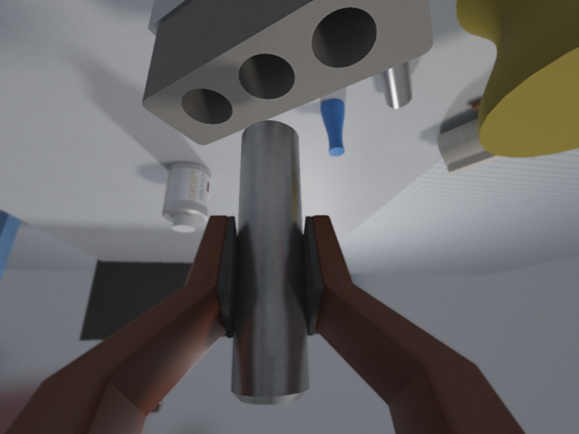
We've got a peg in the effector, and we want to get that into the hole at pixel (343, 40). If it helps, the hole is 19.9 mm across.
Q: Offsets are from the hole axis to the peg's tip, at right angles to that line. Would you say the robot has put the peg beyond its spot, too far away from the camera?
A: Yes
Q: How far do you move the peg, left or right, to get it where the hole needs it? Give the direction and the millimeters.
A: 25.3 mm right
